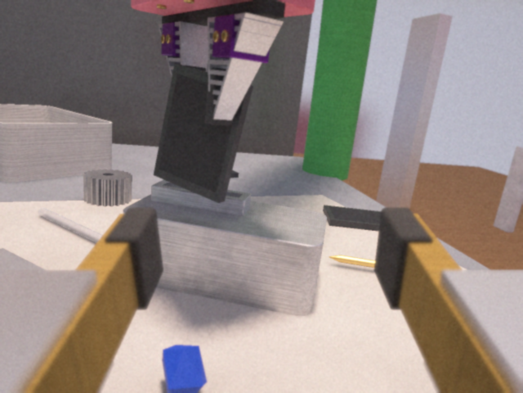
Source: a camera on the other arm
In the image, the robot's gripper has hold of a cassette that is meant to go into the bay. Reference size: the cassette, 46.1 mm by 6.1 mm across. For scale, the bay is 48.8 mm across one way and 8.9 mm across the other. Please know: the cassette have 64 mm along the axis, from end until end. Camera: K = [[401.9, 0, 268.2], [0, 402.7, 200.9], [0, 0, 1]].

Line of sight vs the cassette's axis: 72.7°
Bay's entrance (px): [202, 189]

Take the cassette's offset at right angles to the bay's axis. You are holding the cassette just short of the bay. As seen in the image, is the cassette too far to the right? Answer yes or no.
No
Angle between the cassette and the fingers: 8.5°

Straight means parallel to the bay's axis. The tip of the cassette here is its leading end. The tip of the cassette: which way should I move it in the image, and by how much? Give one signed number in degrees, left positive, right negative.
-8.3°

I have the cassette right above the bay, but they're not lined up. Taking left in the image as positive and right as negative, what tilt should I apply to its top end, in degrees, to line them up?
8.3°
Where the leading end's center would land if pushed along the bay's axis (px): [187, 196]

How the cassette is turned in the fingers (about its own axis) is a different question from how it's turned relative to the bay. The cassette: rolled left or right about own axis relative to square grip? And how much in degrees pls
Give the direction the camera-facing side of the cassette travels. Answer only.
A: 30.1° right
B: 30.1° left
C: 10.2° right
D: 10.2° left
A

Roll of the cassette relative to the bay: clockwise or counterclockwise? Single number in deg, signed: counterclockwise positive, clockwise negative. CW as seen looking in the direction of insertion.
-15.5
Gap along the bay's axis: 4.8 mm
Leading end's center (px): [188, 188]
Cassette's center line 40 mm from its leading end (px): [203, 118]

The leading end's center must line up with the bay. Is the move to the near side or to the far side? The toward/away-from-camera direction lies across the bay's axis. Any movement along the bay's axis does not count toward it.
Far side
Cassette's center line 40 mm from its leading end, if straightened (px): [192, 116]

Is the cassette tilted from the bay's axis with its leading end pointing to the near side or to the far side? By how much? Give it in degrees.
Far side, 2.0°
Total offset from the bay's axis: 18.5 mm
